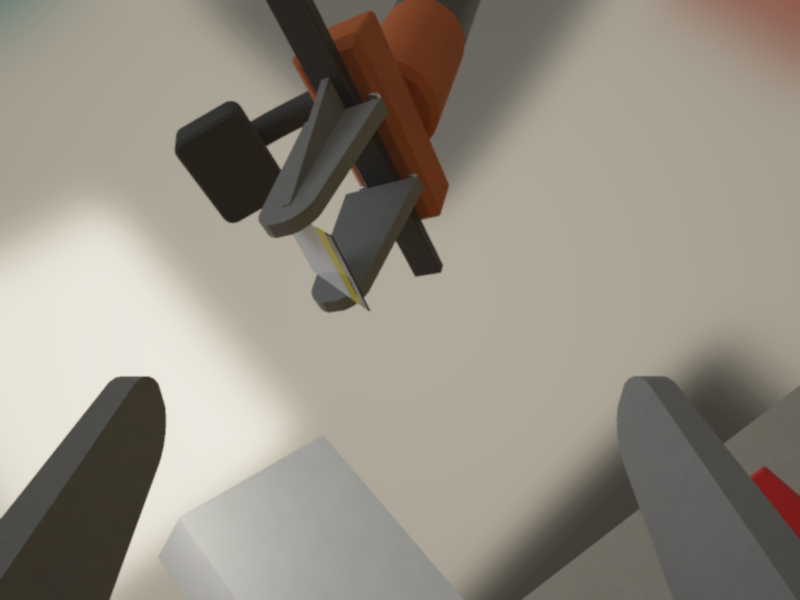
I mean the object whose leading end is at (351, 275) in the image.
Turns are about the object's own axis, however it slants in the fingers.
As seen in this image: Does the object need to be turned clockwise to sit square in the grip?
no
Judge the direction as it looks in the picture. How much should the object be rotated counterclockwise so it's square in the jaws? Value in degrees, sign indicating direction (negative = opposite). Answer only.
5
